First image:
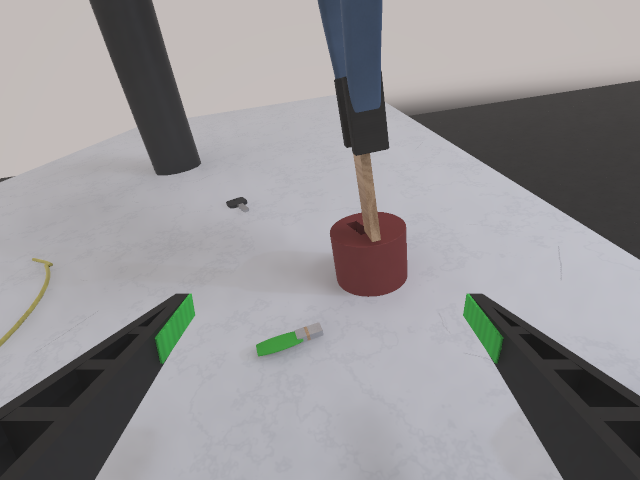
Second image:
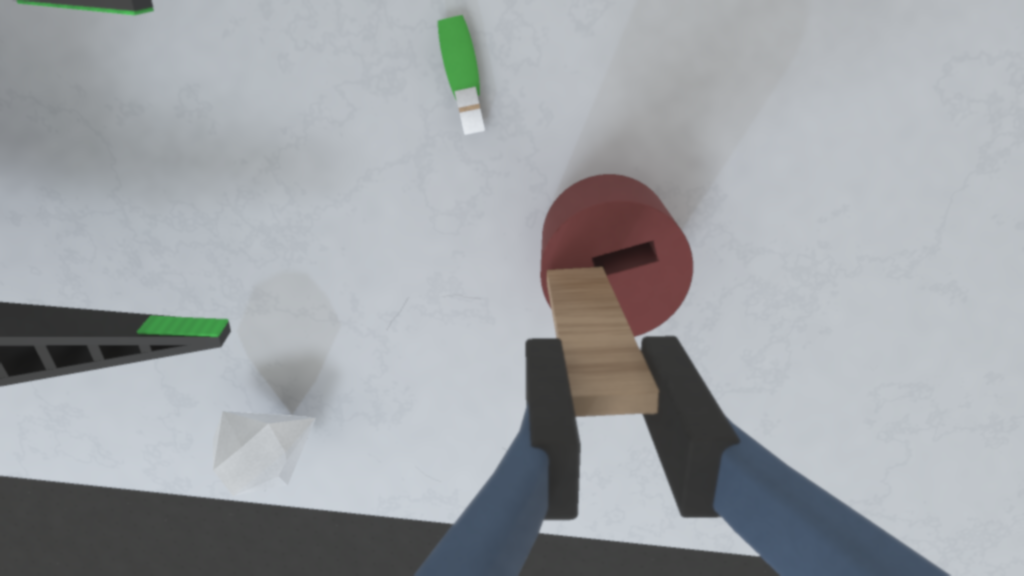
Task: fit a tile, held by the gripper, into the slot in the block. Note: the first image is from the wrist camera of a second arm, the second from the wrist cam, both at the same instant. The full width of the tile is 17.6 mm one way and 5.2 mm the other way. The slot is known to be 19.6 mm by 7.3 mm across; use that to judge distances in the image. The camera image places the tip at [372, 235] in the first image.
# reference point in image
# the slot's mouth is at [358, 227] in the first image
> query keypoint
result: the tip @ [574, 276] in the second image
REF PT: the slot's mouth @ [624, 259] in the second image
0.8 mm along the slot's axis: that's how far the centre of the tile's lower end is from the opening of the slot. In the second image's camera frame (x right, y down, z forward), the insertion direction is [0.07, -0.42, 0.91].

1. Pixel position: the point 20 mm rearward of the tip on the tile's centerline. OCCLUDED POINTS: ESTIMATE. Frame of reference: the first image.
[368, 204]
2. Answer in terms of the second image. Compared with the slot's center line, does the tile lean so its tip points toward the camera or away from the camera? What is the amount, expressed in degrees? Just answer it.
1 deg away
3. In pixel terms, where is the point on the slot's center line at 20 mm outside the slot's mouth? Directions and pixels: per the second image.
[634, 286]
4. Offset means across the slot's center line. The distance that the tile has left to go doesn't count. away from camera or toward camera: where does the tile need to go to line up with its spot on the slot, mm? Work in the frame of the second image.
toward camera, 1 mm
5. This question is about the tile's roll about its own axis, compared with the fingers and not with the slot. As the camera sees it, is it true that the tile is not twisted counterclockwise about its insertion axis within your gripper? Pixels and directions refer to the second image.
No
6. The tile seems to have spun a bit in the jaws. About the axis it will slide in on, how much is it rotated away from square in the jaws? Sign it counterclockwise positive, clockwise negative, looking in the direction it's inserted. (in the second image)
2°
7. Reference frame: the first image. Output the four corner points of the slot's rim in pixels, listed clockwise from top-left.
[346, 223], [355, 220], [371, 231], [361, 234]
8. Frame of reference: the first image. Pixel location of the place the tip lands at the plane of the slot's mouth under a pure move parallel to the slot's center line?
[372, 236]
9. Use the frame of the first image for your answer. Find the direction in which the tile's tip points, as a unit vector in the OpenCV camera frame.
[0.18, 0.89, 0.42]
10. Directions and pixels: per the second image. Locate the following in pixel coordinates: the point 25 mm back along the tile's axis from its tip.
[584, 309]
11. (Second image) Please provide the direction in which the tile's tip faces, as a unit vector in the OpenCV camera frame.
[0.00, -0.39, 0.92]
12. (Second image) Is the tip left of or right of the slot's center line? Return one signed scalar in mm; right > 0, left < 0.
-16
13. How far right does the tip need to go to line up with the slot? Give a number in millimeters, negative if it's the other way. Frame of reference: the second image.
+16
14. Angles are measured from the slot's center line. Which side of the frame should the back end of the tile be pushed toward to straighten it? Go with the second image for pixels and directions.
Left
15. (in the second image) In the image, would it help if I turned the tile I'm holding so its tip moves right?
Yes
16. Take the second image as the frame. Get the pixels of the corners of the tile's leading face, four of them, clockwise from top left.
[546, 270], [602, 266], [602, 282], [547, 285]
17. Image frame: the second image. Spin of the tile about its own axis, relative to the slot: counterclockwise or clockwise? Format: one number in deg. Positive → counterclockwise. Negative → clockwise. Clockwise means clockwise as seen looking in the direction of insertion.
-15
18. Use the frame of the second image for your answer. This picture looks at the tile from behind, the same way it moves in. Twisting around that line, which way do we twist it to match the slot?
Counterclockwise.
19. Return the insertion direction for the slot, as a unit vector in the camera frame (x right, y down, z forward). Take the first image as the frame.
[0.14, 0.86, 0.49]
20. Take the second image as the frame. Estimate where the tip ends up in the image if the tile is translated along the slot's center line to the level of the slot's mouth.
[574, 275]
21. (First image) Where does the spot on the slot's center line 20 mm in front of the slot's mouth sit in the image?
[355, 198]
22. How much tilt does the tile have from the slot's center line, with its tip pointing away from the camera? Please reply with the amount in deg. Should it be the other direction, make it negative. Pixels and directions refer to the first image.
-4
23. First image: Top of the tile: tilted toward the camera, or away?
Away
